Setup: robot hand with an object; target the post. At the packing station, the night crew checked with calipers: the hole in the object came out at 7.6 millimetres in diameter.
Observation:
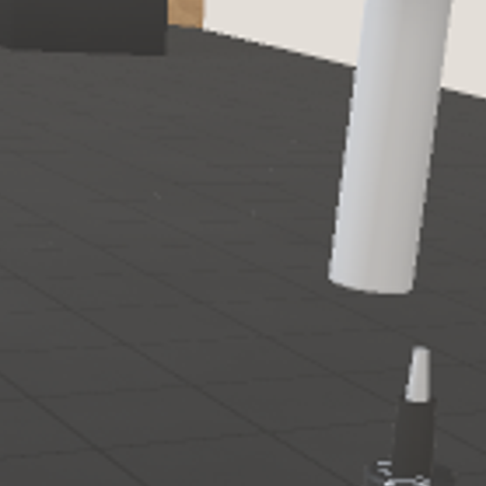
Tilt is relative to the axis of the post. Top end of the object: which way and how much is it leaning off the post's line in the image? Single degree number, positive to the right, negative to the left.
3.3°
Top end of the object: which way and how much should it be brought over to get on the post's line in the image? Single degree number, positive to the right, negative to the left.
-3.3°
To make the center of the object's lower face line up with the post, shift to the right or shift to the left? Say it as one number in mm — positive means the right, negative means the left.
7.7
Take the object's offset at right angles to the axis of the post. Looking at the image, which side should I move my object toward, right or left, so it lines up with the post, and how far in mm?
Right, 7.7 mm
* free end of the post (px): (421, 349)
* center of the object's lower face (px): (370, 284)
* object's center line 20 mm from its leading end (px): (390, 139)
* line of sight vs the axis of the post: 76.0°
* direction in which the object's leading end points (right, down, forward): [-0.15, 0.96, 0.23]
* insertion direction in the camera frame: [-0.10, 0.96, 0.27]
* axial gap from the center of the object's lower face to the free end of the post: 8.9 mm
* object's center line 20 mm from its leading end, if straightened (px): (381, 138)
